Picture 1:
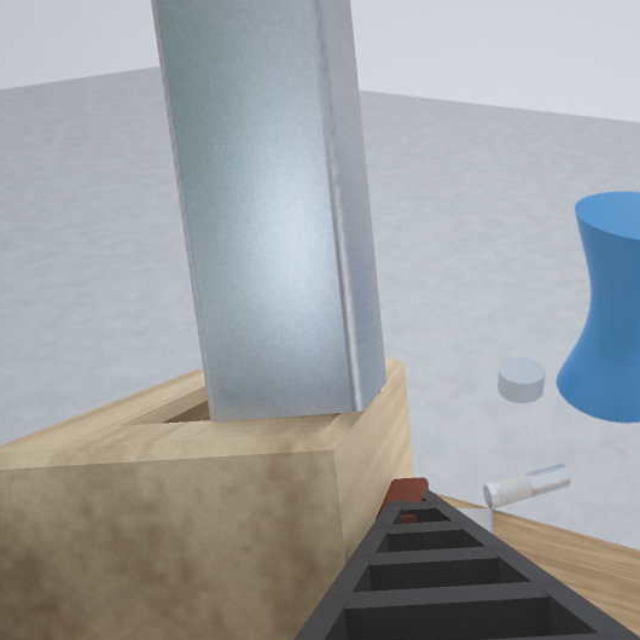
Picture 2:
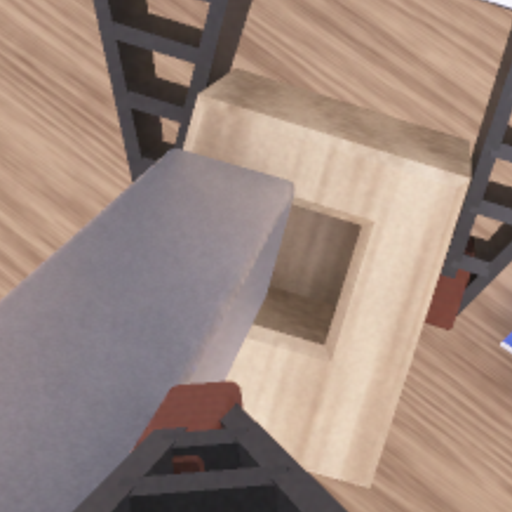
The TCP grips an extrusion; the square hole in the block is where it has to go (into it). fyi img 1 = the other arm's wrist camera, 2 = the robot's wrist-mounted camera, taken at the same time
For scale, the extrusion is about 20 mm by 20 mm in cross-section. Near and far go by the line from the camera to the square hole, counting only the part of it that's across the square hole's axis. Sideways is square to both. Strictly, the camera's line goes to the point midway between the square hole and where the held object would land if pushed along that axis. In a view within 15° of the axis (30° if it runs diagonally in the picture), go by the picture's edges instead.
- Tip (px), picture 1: (308, 398)
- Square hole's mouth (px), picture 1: (245, 398)
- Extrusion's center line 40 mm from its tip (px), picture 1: (274, 108)
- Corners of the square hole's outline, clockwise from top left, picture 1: (138, 421), (210, 387), (331, 380), (290, 412)
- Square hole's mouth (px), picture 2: (278, 270)
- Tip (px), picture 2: (217, 225)
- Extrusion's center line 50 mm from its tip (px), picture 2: (122, 355)
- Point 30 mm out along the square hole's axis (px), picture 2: (240, 343)
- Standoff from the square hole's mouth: 0.3 mm
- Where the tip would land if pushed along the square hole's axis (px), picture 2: (217, 225)
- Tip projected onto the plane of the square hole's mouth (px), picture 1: (308, 401)

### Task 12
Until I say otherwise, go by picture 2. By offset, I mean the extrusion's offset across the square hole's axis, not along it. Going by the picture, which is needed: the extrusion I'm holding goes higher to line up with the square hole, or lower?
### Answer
lower

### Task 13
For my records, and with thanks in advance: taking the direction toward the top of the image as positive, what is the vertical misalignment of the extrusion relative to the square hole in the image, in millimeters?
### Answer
+7.2 mm

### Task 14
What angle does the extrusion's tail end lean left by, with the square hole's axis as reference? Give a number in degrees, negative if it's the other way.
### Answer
0
